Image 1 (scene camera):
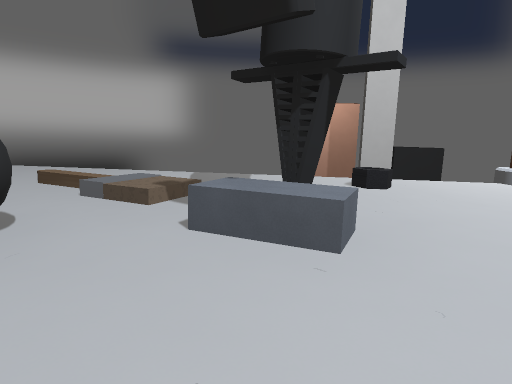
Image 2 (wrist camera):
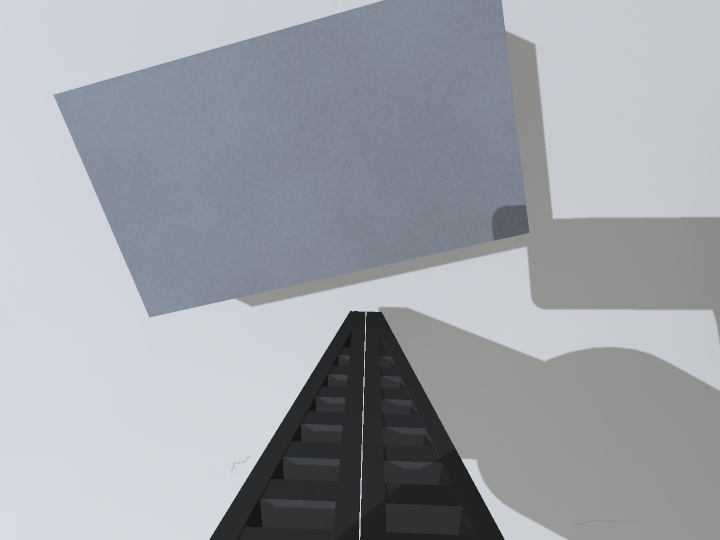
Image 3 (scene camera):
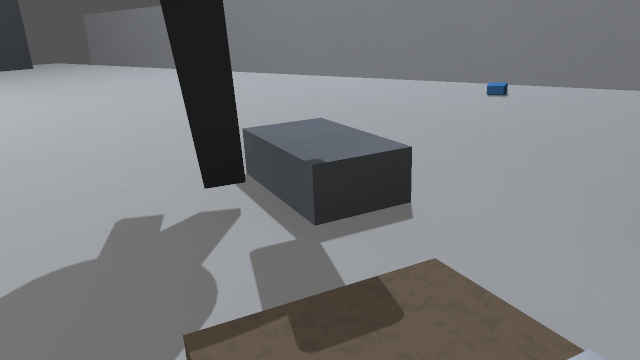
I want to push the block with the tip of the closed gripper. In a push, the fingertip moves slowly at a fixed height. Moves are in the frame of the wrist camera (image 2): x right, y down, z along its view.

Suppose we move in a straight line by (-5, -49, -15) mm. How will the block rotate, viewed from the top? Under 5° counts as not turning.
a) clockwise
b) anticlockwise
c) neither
b

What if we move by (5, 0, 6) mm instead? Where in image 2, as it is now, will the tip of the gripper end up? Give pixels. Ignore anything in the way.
(383, 337)

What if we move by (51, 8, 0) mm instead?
(561, 373)

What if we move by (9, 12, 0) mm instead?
(400, 387)
